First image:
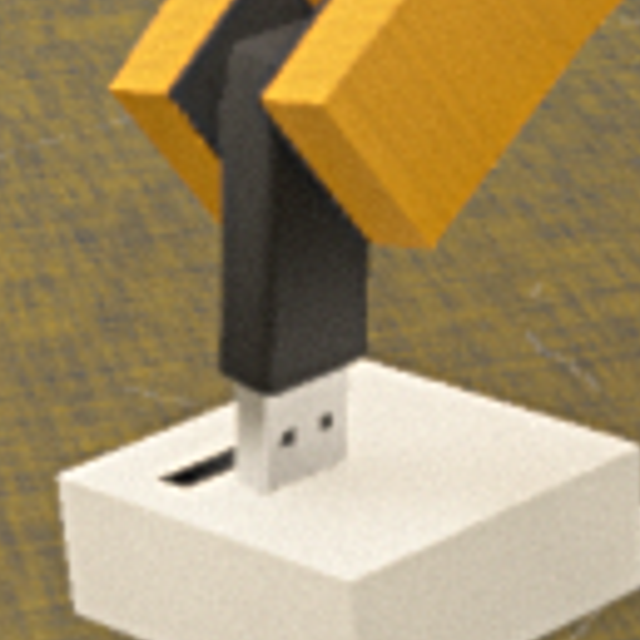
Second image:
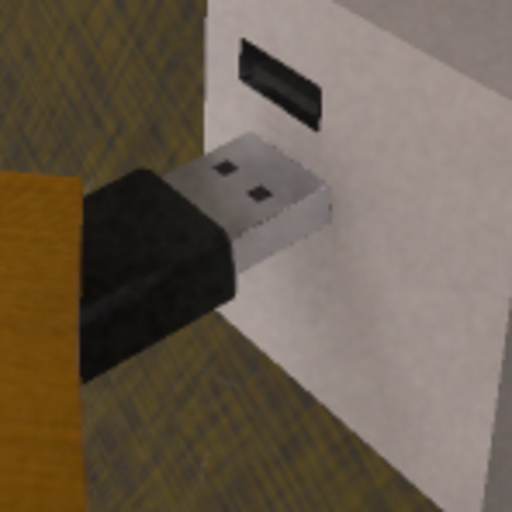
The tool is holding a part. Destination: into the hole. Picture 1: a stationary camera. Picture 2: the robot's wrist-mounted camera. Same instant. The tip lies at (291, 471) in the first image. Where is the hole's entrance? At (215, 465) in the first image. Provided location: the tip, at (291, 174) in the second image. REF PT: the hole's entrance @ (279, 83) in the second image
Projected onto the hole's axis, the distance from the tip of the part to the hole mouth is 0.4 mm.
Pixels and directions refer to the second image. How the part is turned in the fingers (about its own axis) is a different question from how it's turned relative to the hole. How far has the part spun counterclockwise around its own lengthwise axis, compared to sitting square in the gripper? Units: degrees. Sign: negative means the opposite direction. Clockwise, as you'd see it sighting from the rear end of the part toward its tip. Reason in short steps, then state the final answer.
Across its tip, its midline runs from (290, 155) to (293, 192)
Square in the fingers, that would run from (290, 155) to (293, 192)
So it's rolled about 0°
Answer: 0
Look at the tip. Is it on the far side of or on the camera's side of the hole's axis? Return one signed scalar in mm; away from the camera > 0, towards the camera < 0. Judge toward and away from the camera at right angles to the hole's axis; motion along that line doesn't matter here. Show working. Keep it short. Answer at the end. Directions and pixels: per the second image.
The second image: tip at (291, 174), hole at (279, 83)
The first image: tip at (291, 471), hole at (215, 465)
Let g be the gap along the axis, d the offset away from the second image's camera, and s the offset downward in the second image
s ≈ 8.5 mm
In the second image it looks 1.7 mm out along the axis: 0.83 g + 0.56 d - 0.02 s = 1.7
In the first image it looks -1.3 mm out along the axis: 0.93 g - 0.37 d - 0.08 s = -1.3
Solving: g = 0.4 mm, d = 2.7 mm
Answer: 2.7
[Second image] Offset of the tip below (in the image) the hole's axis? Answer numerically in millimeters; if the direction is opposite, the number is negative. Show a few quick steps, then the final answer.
Tip at (291, 174), hole at (279, 83)
Gap along the axis ≈ 0.4 mm
Pushed straight in, it lands at (295, 172)
Its miss has a component of 89.3 px down in the image
Scale that way ≈ 10.55 px/mm
Offset = 89.3 / 10.55 = 8.5 mm
Answer: 8.5
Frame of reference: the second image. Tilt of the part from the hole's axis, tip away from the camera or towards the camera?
towards
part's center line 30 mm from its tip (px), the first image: (296, 203)
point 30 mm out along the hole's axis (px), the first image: (187, 189)
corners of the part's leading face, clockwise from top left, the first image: (233, 481), (317, 445), (347, 460), (263, 497)
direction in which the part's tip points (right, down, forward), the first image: [-0.06, 0.82, 0.57]
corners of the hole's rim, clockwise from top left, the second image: (240, 35), (322, 88), (319, 134), (238, 80)
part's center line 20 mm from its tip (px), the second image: (118, 267)
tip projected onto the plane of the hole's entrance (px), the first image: (291, 475)
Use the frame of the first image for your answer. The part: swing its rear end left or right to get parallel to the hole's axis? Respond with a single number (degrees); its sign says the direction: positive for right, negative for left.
-5
